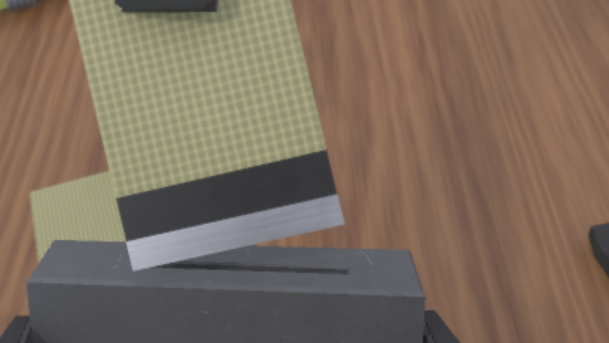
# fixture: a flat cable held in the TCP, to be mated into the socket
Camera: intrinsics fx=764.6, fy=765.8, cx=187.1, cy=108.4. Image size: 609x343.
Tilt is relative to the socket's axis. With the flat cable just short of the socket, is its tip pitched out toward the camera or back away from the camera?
Out toward the camera

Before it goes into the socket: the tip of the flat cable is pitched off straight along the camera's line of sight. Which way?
Toward the lens

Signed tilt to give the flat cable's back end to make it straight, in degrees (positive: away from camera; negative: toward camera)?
-16.8°

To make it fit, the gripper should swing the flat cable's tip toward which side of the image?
Left

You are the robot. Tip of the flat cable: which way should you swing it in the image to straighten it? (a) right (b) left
b

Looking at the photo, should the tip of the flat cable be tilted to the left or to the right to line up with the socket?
To the left.

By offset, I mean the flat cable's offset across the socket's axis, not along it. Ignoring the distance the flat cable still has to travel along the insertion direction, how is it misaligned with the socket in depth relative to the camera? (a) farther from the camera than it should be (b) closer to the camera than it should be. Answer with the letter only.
b

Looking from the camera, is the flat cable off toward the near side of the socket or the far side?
Near side
